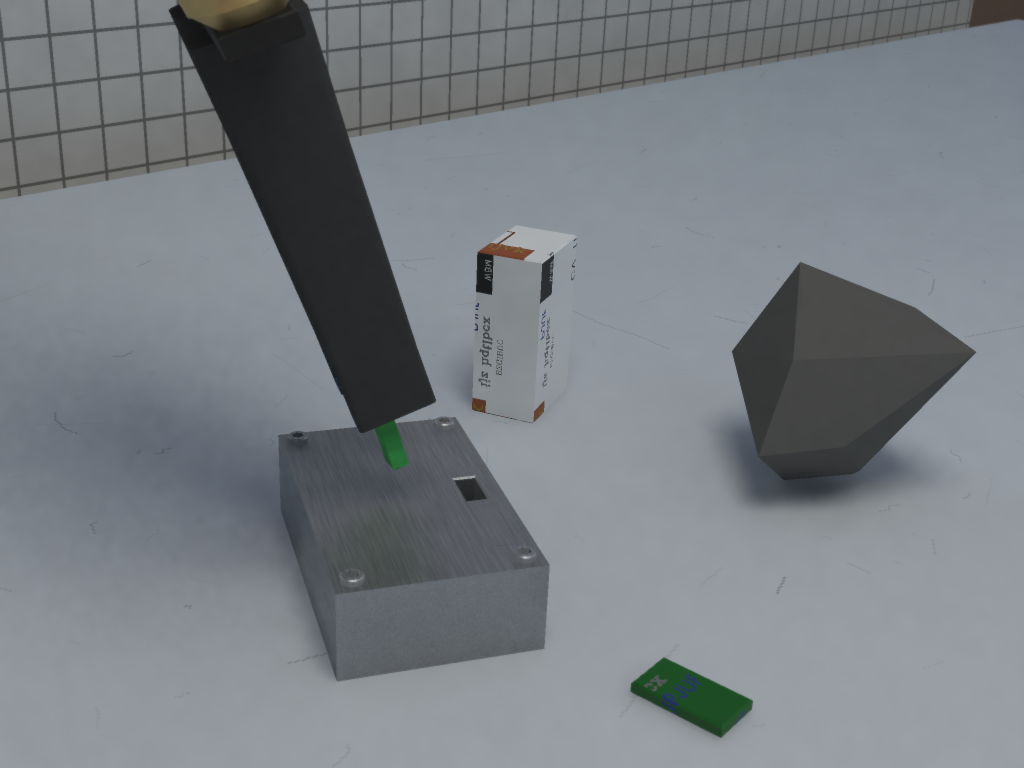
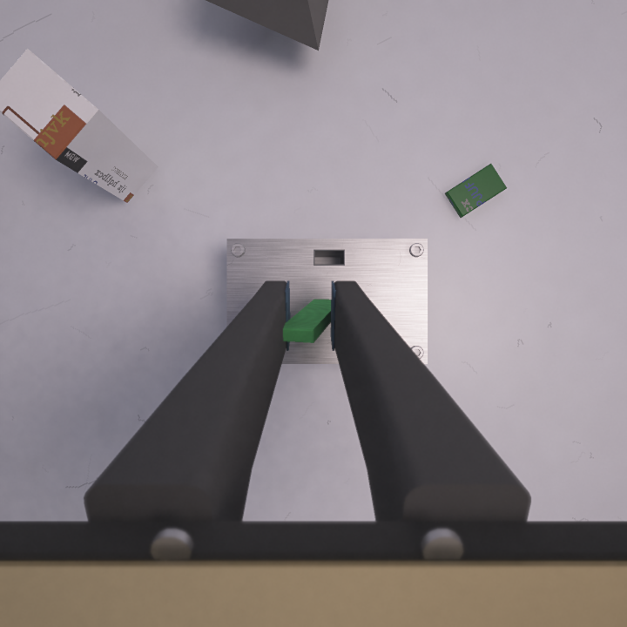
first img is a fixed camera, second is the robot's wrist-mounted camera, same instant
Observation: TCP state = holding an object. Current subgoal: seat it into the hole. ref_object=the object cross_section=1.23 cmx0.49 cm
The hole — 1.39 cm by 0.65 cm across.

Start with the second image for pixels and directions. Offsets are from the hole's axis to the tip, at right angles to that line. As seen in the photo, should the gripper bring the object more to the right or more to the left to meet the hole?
It should bring it more to the right.
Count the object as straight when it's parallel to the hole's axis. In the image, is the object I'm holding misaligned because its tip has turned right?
Yes
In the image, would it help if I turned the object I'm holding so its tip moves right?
No
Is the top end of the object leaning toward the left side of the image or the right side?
Left side
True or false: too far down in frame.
True
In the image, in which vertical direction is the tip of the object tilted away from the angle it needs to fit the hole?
Up
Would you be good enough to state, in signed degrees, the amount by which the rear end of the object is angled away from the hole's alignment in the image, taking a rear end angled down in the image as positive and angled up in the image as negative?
+15°
